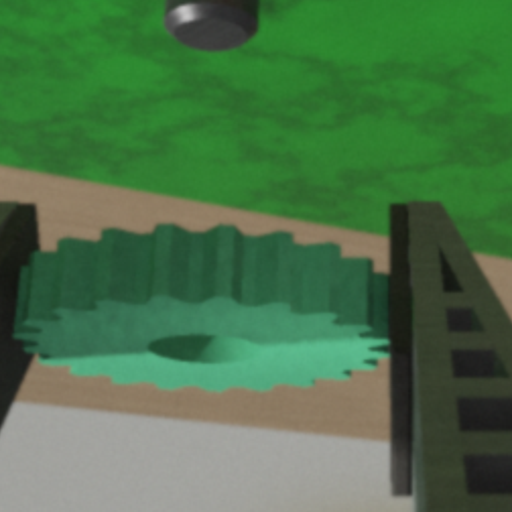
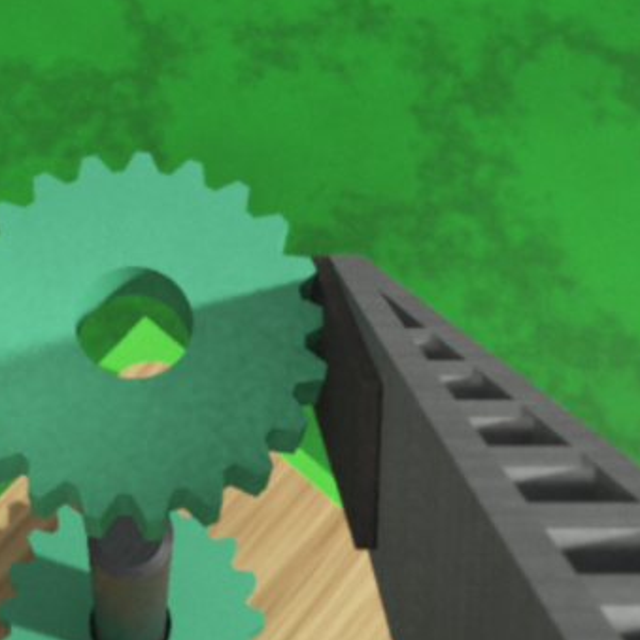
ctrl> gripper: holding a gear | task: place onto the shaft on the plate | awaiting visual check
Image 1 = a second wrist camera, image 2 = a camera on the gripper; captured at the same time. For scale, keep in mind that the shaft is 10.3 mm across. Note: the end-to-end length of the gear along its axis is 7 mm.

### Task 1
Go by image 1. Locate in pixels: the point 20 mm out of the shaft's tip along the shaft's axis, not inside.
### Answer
(200, 209)

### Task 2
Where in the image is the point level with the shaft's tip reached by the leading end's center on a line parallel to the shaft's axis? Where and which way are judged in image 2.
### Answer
(133, 424)

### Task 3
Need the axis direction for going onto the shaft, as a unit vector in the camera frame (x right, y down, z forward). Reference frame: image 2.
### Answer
[0.00, 0.58, 0.81]

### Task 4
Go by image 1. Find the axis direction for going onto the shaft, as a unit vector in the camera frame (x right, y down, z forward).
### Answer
[0.00, -0.91, 0.42]

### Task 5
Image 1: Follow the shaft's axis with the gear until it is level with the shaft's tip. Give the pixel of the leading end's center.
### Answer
(219, 84)

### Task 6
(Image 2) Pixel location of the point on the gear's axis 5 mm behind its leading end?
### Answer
(133, 329)

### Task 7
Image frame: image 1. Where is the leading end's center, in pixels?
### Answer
(208, 284)

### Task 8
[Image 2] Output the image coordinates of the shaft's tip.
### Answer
(129, 531)

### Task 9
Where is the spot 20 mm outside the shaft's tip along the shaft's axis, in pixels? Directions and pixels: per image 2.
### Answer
(129, 479)

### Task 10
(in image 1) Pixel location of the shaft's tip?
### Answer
(210, 35)

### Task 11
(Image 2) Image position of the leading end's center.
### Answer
(133, 347)

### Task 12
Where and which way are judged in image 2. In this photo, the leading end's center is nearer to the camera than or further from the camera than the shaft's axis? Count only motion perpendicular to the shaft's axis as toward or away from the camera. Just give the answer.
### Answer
further

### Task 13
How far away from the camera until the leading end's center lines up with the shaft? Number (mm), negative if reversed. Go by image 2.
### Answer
-12.7
